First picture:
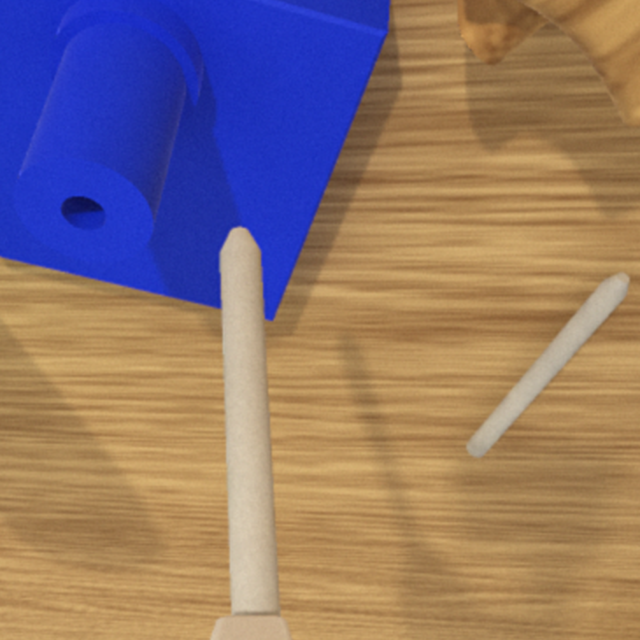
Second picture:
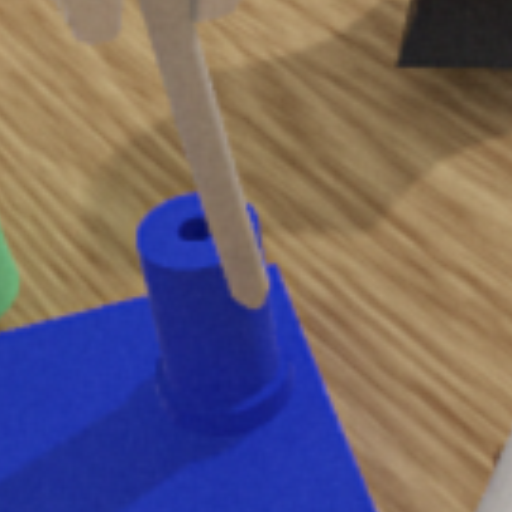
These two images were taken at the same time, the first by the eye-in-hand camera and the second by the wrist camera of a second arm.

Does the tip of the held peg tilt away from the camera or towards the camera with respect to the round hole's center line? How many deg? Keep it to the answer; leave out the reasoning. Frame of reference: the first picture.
Towards, 6 degrees
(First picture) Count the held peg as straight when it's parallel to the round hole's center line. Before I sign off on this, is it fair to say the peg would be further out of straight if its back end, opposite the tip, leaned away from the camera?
Yes
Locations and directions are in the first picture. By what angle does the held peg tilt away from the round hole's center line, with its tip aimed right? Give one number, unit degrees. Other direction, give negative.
-11
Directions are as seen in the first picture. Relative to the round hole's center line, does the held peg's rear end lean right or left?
Right
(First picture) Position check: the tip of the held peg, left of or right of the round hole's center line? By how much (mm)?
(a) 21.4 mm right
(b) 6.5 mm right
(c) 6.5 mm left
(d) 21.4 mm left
a
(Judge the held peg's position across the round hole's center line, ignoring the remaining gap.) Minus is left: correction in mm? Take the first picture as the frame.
-21.4 mm
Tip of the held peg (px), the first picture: (239, 233)
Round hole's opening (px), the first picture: (83, 213)
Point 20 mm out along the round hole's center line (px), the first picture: (49, 325)
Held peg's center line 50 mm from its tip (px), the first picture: (255, 593)
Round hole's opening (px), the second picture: (196, 229)
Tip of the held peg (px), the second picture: (254, 301)
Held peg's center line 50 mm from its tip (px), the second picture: (177, 50)
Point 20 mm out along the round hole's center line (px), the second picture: (178, 123)
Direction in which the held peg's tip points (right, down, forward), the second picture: [-0.01, 0.57, 0.82]
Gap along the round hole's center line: 1.0 mm
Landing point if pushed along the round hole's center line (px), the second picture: (255, 306)
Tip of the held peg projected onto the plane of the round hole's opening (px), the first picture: (240, 227)
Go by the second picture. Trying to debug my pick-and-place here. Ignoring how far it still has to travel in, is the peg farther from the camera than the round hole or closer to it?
Closer
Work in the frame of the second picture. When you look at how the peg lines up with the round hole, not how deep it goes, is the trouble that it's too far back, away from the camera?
No
